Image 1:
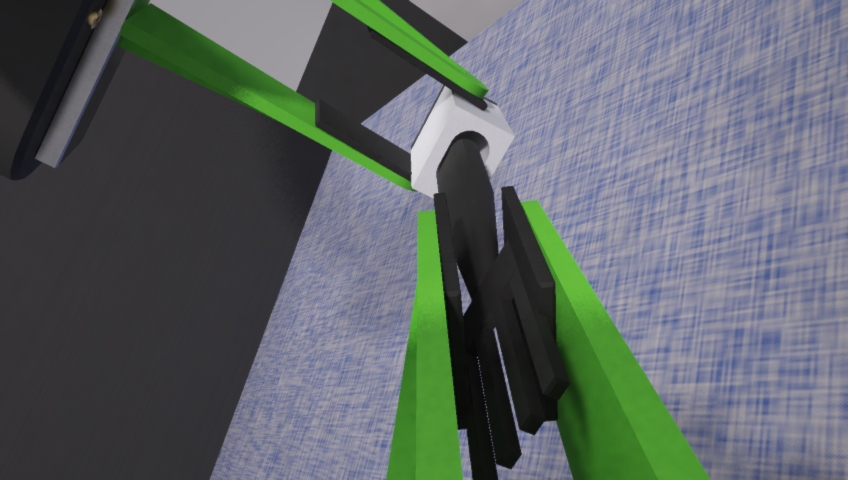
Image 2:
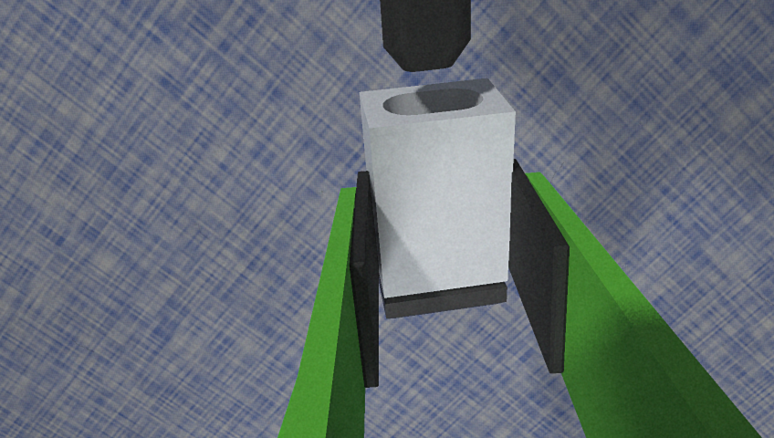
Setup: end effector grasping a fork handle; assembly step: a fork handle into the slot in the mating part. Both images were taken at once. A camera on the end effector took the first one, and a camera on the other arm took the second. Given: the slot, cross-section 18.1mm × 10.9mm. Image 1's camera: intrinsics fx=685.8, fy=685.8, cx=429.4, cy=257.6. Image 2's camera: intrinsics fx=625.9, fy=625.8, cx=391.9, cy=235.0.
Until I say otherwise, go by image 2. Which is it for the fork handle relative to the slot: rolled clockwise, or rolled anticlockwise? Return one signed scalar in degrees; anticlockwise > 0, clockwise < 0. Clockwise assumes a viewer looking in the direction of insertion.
1
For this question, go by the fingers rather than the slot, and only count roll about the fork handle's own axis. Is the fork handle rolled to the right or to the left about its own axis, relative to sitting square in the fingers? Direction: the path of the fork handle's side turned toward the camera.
Left
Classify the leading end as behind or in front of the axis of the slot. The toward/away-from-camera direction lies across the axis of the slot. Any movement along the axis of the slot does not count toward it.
In front
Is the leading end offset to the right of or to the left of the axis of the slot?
Left
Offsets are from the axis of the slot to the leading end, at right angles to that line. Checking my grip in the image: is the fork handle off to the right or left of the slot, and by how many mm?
Left, 1 mm
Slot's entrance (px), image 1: (462, 162)
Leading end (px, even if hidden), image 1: (456, 161)
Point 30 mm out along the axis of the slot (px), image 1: (472, 201)
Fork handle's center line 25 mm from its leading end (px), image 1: (464, 194)
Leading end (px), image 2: (427, 66)
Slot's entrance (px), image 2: (432, 101)
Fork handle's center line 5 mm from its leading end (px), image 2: (426, 36)
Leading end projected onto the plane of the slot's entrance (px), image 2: (429, 108)
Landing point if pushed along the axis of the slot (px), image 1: (455, 153)
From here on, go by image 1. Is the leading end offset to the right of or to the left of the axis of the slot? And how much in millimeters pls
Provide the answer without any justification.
1 mm left
